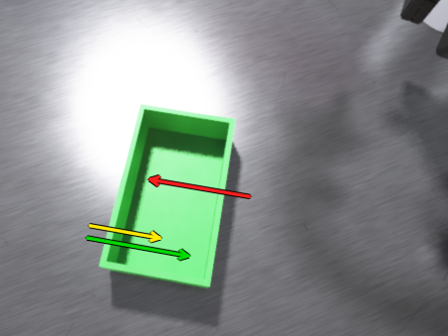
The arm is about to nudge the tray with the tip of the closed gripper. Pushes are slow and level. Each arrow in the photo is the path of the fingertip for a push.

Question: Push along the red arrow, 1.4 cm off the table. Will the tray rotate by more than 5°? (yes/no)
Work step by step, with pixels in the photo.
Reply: The push goes from (249, 196) to (150, 179).
In the photo, it goes mostly left.
The center of mass is at (173, 195).
The push's line passes above the center of mass.
Pushing left, above the center of mass, turns it counterclockwise.
Answer: yes
